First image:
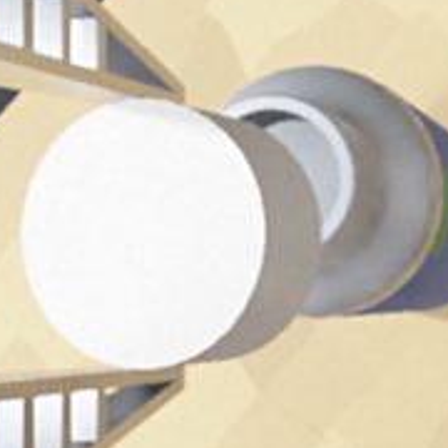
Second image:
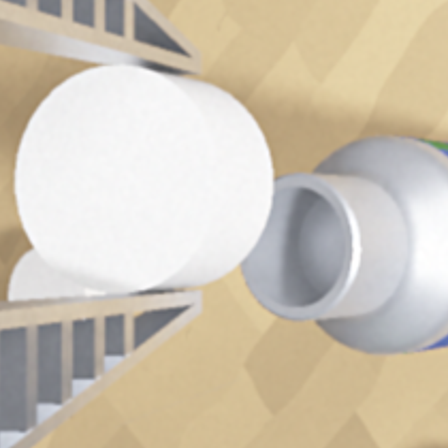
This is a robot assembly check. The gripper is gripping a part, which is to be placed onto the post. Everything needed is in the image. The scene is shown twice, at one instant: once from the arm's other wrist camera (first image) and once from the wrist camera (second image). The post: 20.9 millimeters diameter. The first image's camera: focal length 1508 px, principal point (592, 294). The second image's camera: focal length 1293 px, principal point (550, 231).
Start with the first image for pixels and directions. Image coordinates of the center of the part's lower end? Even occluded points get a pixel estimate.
(209, 238)

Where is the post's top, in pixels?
(270, 179)

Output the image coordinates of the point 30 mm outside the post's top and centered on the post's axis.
(190, 156)

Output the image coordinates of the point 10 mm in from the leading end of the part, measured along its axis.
(159, 235)

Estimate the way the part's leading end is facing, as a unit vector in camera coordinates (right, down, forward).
[0.25, 0.00, 0.97]

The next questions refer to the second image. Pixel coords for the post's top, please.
(295, 247)

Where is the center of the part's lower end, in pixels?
(177, 183)

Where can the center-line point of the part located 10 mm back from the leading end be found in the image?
(132, 180)

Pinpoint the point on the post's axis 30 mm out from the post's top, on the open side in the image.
(143, 249)

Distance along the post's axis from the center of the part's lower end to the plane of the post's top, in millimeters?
24 mm

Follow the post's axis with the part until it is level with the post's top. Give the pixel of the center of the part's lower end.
(294, 189)

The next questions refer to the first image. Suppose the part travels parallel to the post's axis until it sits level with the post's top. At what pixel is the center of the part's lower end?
(270, 245)

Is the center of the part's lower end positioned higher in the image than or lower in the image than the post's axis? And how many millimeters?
lower, 8 mm

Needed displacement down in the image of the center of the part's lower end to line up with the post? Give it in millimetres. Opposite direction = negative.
-8

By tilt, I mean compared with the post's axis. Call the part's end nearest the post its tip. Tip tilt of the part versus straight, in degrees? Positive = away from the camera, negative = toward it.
-11°

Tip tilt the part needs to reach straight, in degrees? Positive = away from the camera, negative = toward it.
+11°

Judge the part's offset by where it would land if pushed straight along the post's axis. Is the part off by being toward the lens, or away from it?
Toward the lens, 2 mm.

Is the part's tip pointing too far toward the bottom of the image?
No
